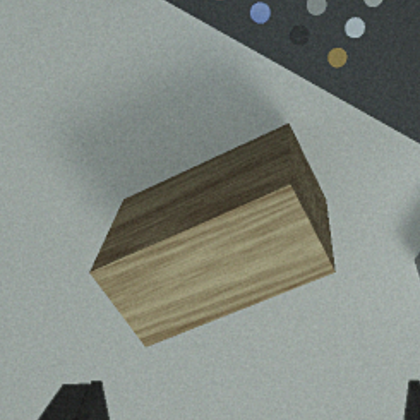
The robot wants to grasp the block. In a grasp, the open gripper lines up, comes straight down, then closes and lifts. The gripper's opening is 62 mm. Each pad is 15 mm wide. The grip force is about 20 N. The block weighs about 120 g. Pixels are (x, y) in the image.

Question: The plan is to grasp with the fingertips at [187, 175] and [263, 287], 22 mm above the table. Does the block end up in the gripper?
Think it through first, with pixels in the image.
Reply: Way in: clear.
The fingers overlap it by 39 mm from their tips.
Width at the pads: 38 mm
Once gripped, the pads press on it head-on.
Weight: about 120 g
Center of mass: [219, 232], 1 mm horizontally from the middle of where it's gripped
The pads can hold that.
Answer: Yes.
